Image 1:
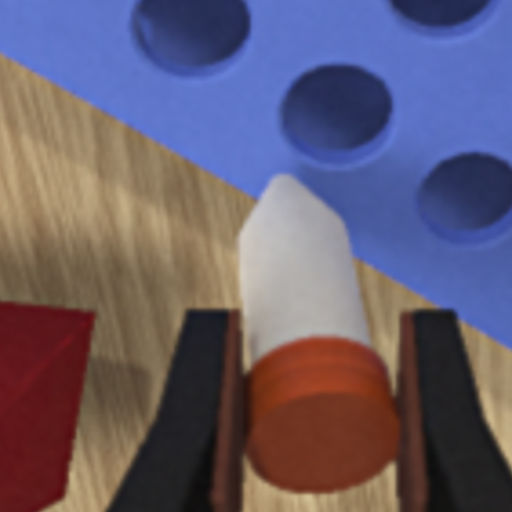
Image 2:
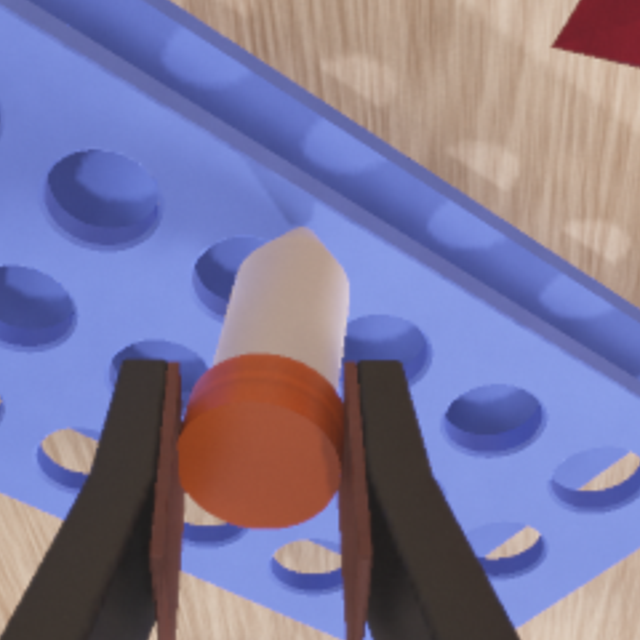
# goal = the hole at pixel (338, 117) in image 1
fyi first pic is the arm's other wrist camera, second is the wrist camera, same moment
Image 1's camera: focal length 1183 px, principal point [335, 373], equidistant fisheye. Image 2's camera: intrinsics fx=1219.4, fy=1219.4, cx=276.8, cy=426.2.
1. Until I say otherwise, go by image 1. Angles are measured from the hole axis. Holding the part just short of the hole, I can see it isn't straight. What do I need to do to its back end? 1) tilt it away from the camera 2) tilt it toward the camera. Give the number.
2

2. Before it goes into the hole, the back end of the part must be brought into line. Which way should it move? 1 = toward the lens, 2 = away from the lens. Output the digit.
1

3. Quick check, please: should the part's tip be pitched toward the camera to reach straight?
No

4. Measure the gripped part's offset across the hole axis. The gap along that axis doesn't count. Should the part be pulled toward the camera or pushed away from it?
pulled

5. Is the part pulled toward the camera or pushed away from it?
pushed

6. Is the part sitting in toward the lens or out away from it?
out

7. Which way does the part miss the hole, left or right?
left

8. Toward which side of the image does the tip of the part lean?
Left

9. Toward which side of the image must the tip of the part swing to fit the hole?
Right

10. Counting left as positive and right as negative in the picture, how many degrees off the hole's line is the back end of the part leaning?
-6°
